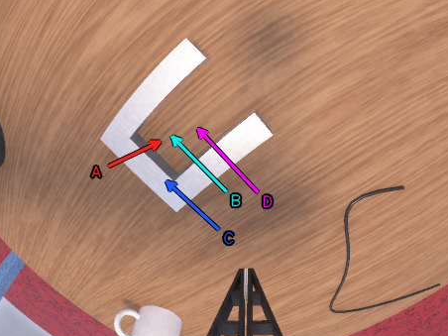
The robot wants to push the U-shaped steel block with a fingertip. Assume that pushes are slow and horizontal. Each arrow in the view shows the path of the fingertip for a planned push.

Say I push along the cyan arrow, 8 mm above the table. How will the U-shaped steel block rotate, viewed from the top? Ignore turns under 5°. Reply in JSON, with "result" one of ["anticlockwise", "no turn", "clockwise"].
{"result": "no turn"}
